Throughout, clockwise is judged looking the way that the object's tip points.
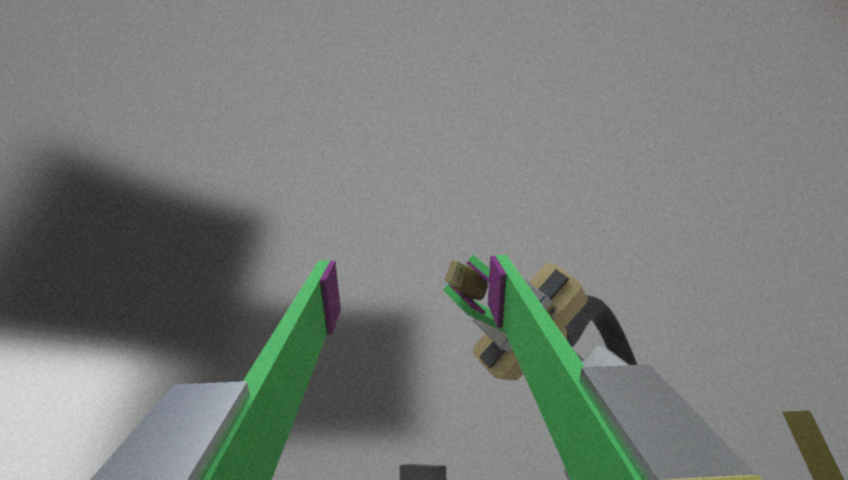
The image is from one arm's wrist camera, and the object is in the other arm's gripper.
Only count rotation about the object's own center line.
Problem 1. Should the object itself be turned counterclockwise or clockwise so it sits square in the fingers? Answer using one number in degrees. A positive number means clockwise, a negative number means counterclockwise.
-24.6
